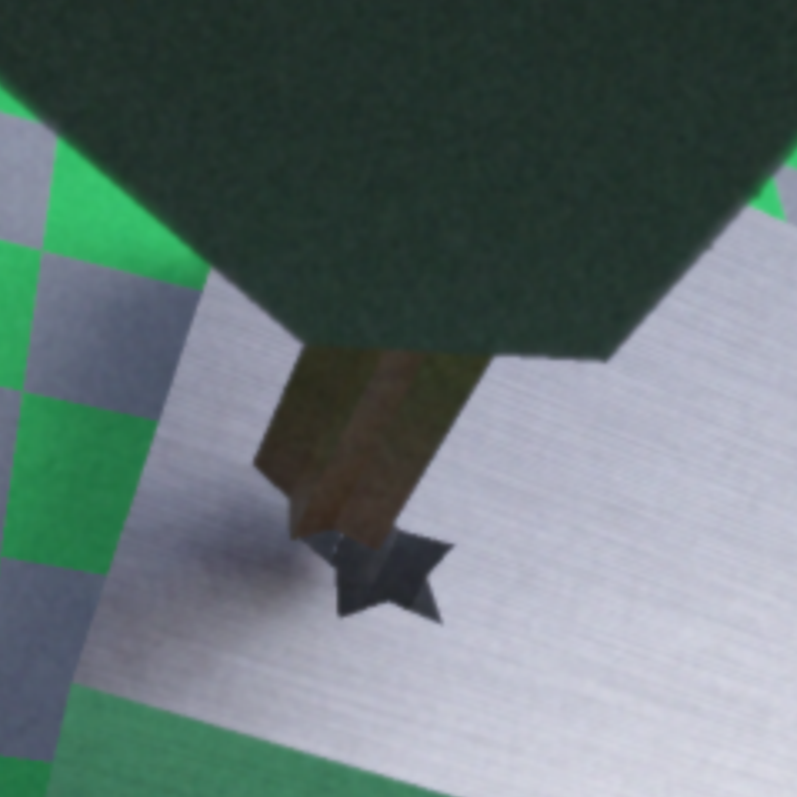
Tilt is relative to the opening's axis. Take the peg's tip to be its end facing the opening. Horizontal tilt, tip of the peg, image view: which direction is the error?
Left
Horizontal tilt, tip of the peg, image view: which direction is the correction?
Right
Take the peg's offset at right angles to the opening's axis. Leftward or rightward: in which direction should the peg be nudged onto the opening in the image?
Rightward
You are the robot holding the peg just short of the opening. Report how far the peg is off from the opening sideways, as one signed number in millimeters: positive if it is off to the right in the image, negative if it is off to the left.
-4 mm
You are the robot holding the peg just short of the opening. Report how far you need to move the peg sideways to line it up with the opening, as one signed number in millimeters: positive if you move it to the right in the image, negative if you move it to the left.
+4 mm
